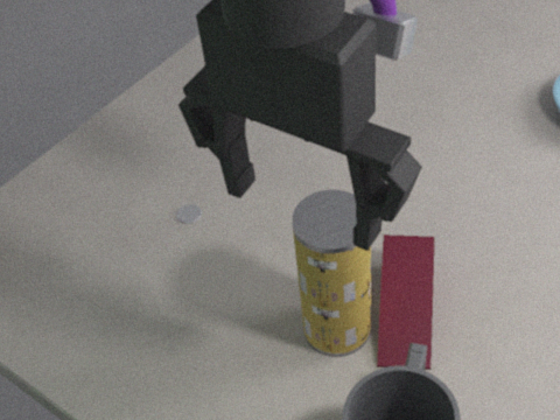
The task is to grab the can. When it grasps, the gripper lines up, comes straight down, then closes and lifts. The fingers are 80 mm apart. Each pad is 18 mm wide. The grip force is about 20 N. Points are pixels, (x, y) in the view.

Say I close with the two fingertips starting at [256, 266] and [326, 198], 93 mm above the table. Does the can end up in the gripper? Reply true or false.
false
